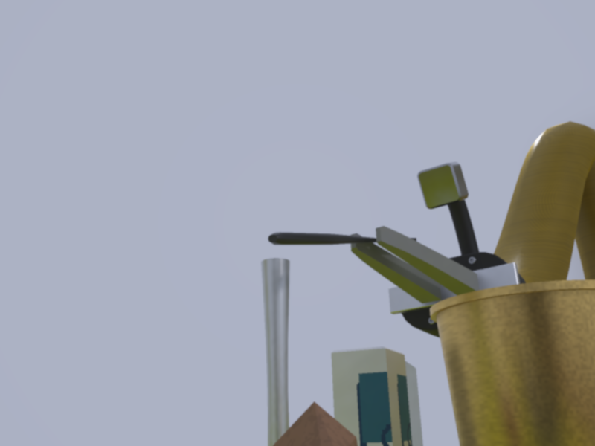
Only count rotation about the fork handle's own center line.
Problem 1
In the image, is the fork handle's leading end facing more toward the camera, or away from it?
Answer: Toward
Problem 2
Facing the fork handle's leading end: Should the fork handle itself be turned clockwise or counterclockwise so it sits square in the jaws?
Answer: Counterclockwise
